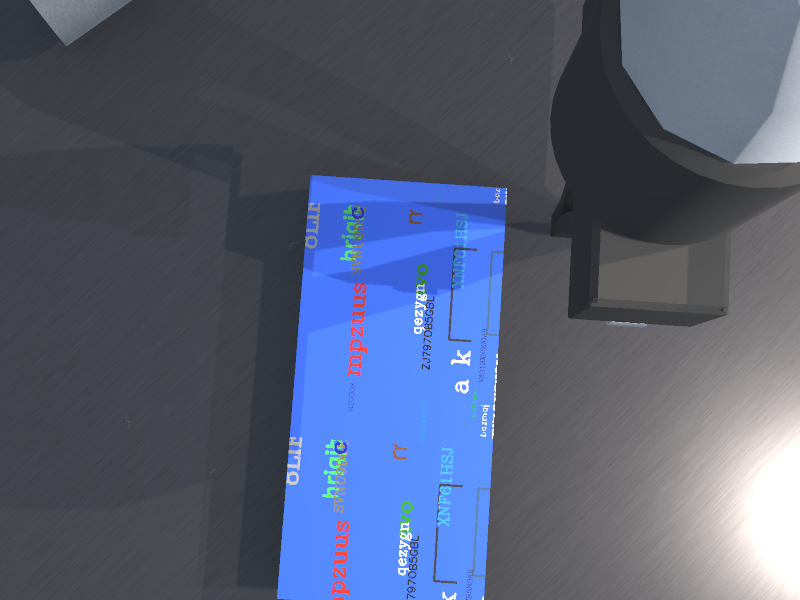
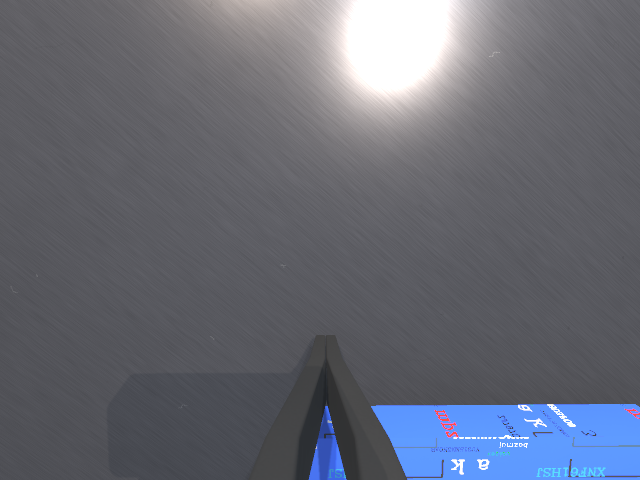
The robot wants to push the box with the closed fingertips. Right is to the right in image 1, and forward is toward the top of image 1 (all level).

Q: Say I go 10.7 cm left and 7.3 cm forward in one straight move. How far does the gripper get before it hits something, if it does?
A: About 2.4 cm
